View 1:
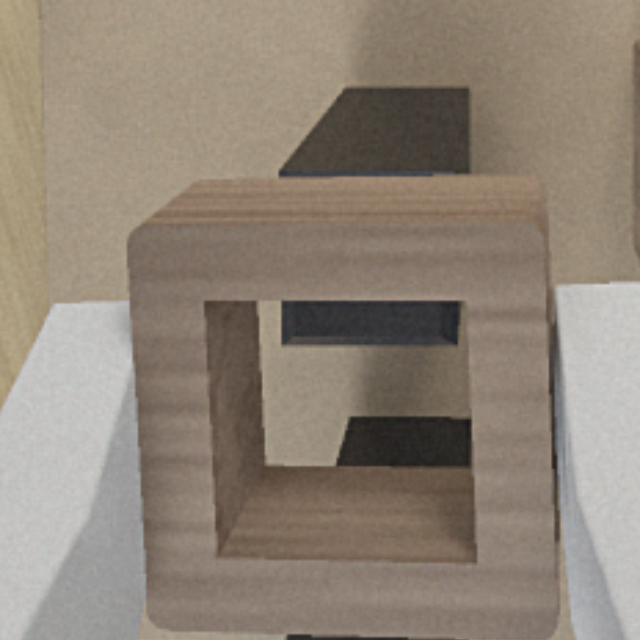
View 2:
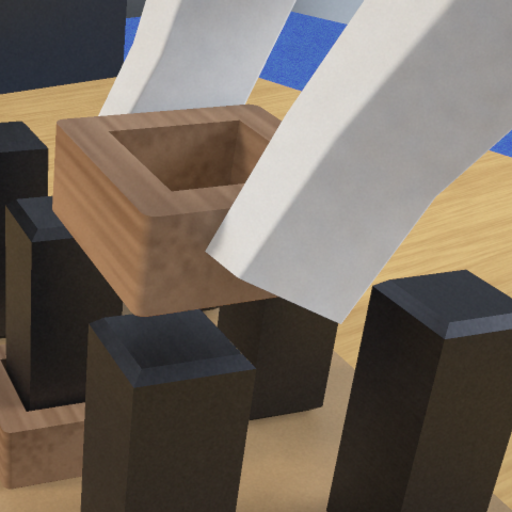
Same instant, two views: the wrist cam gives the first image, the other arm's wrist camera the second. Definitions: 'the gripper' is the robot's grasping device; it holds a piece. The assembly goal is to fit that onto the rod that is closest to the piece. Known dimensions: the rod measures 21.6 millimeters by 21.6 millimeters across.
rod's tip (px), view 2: [170, 335]
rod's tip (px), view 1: [366, 264]
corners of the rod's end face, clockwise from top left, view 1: [292, 191], [439, 191], [440, 337], [294, 336]
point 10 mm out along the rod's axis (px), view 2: [175, 282]
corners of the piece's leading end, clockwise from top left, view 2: [49, 207], [241, 186], [362, 285], [135, 319]
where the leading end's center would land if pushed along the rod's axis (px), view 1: [387, 300]
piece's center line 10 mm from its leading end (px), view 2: [203, 188]
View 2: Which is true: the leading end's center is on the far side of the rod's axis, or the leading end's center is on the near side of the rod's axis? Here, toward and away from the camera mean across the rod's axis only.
far side
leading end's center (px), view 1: [372, 355]
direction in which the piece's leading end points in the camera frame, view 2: [-0.04, 0.85, 0.53]
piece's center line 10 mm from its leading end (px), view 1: [353, 400]
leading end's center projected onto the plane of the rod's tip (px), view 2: [187, 325]
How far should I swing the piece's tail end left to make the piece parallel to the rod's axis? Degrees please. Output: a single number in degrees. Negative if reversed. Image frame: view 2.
2
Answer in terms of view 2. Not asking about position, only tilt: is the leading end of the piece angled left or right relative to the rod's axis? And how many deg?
2° left
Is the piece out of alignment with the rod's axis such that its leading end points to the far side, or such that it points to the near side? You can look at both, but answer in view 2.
far side
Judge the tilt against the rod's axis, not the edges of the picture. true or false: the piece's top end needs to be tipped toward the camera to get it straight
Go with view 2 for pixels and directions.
false
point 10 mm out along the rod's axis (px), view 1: [355, 295]
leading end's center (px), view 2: [195, 244]
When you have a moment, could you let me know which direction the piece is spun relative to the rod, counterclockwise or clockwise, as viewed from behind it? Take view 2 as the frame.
Counterclockwise
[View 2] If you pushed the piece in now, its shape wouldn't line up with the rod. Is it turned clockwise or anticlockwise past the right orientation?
It's turned anticlockwise past it.
